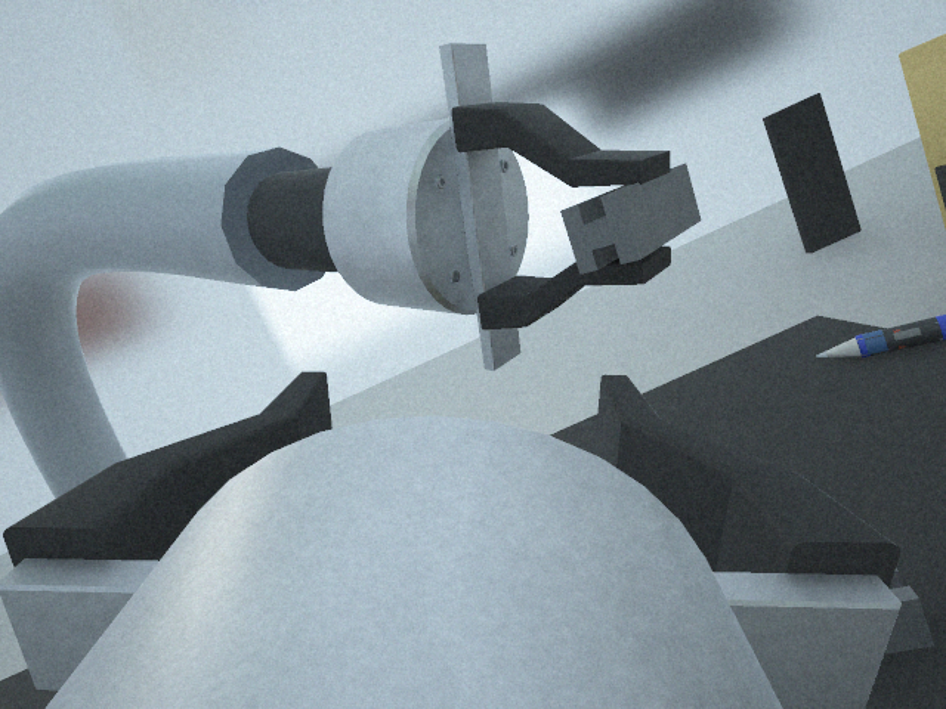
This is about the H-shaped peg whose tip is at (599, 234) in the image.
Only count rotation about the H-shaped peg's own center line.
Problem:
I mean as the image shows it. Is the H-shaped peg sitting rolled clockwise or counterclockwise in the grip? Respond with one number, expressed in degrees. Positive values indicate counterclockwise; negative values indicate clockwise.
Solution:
15
